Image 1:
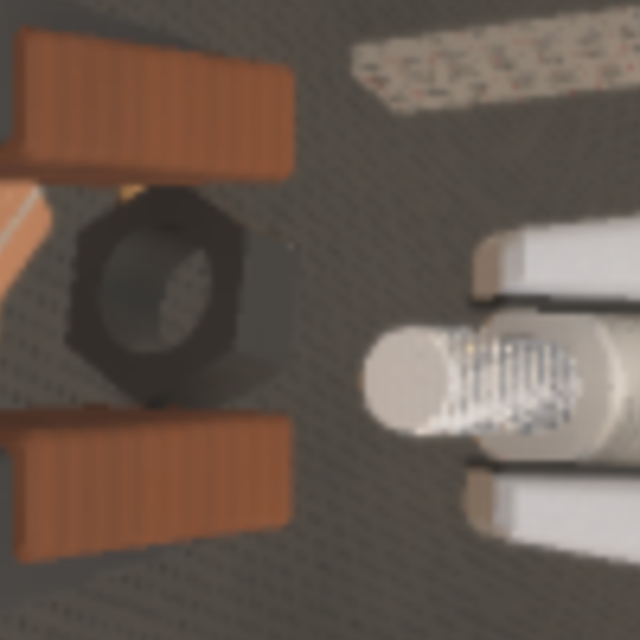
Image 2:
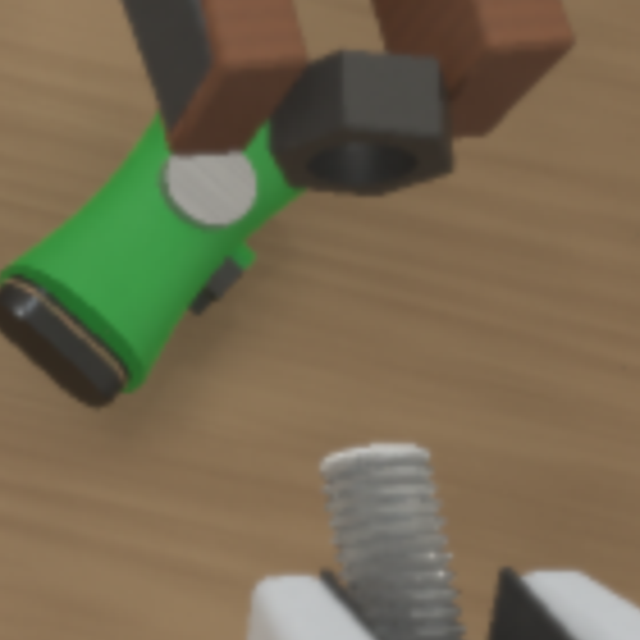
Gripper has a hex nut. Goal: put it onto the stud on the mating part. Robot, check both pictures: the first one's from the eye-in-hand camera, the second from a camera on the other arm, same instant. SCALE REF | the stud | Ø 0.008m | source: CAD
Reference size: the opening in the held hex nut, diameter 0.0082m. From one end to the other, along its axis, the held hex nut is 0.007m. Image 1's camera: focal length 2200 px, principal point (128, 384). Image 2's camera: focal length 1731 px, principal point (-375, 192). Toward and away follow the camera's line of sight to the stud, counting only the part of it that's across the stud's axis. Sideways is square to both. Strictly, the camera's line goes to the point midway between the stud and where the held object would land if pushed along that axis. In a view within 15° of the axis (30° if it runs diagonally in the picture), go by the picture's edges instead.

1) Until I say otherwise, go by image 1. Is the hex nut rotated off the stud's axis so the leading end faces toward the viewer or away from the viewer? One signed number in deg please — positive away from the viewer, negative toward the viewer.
1.7

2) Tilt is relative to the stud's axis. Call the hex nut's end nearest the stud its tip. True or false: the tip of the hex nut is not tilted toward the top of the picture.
True
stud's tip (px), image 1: (405, 379)
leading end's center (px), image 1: (212, 309)
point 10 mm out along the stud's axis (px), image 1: (332, 376)
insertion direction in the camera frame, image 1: [0.61, 0.02, 0.79]
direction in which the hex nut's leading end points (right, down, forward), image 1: [0.57, 0.16, 0.81]
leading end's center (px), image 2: (361, 164)
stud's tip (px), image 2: (372, 458)
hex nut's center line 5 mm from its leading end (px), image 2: (359, 108)
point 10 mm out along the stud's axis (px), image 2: (347, 332)
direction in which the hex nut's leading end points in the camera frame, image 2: [-0.12, 0.92, -0.37]
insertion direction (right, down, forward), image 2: [0.02, 0.91, -0.41]
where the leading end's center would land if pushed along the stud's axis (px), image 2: (424, 458)
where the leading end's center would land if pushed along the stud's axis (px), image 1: (404, 325)

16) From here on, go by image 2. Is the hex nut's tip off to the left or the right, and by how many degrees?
The left, 8.2°

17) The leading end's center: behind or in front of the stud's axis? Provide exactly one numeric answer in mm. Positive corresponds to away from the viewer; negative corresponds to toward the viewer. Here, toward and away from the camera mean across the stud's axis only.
1.9
